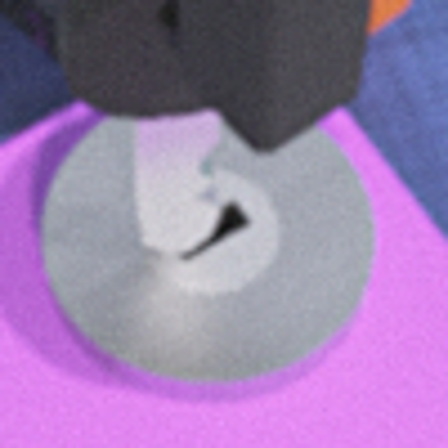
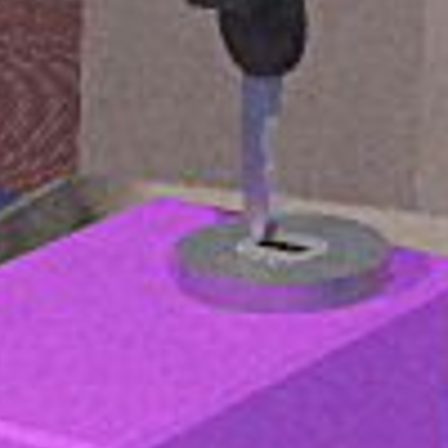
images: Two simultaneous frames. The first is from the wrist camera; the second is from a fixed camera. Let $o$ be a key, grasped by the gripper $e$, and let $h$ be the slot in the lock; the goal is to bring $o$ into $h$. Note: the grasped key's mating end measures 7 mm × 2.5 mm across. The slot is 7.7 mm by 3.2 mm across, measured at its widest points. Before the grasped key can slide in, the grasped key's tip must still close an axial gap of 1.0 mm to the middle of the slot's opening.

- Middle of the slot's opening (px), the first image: (209, 230)
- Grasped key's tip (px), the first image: (178, 240)
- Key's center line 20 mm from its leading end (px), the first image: (178, 127)
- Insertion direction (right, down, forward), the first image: [0.00, 0.35, 0.94]
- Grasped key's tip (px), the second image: (264, 235)
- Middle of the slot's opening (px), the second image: (282, 246)
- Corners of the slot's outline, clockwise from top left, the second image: (254, 244), (267, 238), (310, 248), (298, 254)
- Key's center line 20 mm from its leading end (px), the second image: (262, 103)
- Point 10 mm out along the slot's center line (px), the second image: (281, 180)
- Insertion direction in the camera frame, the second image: [-0.01, 0.94, 0.35]
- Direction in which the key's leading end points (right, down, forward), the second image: [-0.01, 0.94, 0.35]
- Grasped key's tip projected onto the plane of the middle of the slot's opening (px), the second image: (264, 242)
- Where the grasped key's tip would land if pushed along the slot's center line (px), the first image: (178, 246)

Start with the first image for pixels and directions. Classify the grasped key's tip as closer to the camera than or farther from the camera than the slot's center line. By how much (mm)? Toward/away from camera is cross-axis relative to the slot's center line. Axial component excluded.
1.7 mm closer

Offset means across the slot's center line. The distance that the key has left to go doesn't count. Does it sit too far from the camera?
No.

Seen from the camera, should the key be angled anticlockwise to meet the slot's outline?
Yes

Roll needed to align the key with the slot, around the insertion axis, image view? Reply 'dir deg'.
ccw 22

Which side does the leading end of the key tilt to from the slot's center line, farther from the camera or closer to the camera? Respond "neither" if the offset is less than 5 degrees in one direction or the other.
neither
